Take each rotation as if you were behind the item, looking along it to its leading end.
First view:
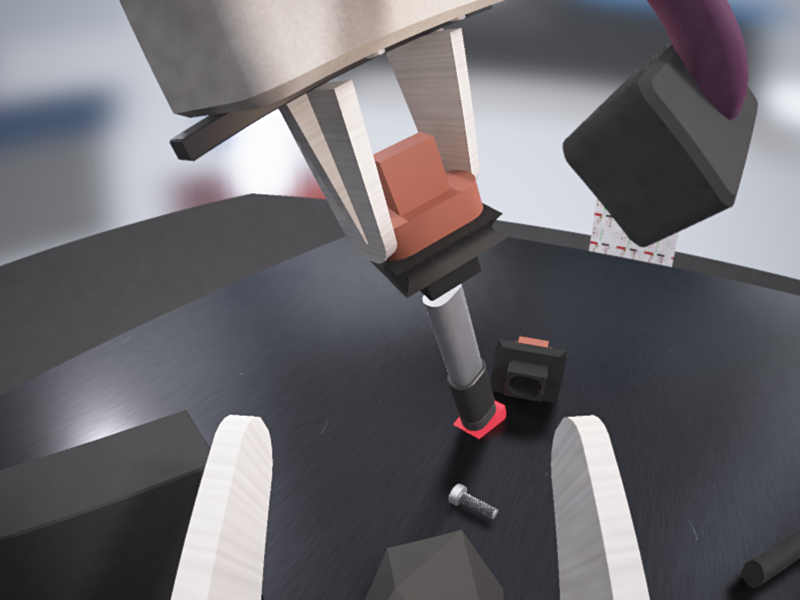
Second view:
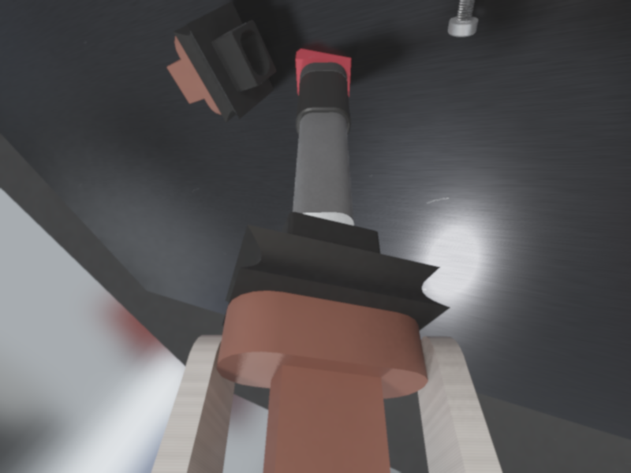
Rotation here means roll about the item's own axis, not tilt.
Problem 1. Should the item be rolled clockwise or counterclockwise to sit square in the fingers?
counterclockwise
